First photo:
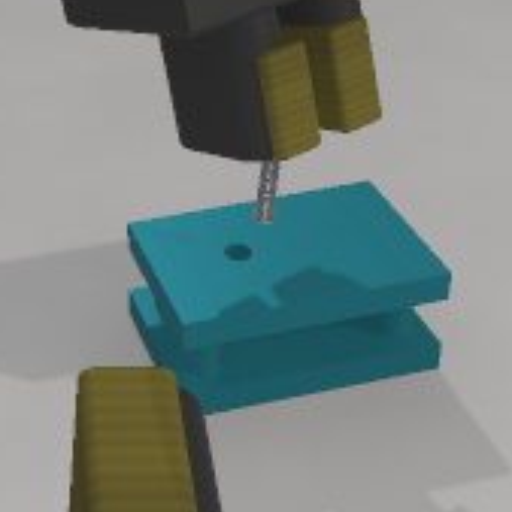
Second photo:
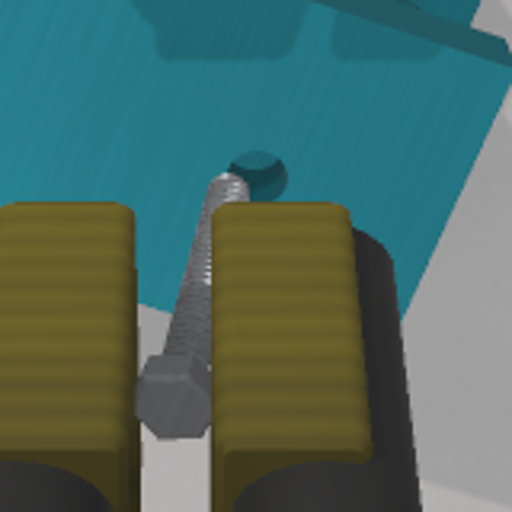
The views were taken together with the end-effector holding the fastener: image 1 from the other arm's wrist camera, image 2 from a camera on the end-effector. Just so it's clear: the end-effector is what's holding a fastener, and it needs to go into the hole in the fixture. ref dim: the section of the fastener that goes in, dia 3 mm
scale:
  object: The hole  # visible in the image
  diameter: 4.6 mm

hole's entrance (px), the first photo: (237, 252)
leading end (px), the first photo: (263, 220)
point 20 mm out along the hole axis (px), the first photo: (242, 148)
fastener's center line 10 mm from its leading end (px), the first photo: (270, 163)
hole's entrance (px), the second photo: (257, 178)
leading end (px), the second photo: (229, 190)
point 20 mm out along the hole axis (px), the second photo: (268, 337)
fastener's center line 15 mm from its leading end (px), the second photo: (193, 327)
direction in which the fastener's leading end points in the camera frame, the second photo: [0.17, -0.37, 0.91]
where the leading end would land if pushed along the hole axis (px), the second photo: (227, 139)
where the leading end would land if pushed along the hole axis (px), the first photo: (261, 256)
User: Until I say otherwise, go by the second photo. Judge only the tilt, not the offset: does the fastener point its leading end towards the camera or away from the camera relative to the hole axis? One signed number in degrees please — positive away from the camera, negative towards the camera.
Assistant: -3.6
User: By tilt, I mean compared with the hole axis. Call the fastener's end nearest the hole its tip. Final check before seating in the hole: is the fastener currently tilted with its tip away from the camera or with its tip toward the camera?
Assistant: It is tilted with its tip 3.6° toward the camera.
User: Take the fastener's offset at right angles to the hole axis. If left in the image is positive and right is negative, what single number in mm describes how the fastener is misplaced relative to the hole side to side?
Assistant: +2.0 mm
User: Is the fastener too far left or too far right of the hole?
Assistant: left
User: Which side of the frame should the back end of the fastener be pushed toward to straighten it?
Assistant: Right
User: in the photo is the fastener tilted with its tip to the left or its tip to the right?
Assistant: right
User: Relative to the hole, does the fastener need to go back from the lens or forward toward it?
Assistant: Back from the lens, 3.3 mm.
